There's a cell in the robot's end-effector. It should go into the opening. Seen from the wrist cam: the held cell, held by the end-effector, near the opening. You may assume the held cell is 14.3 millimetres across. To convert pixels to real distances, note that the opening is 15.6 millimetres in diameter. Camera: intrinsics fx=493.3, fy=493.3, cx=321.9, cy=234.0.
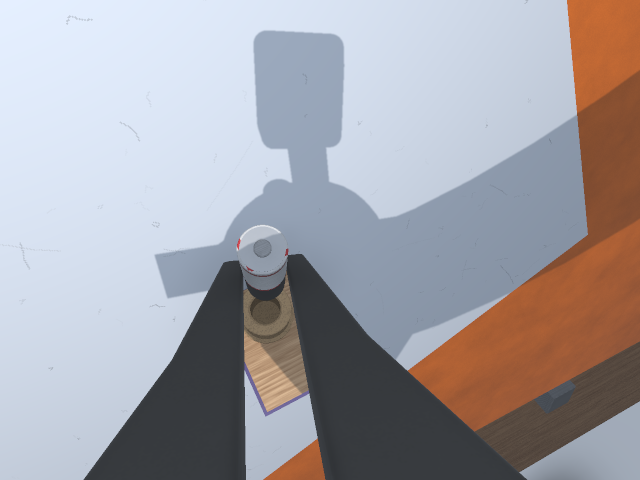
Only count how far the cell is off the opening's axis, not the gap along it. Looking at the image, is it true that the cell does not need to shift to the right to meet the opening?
Yes
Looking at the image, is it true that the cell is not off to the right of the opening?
No
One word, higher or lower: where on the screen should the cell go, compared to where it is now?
lower
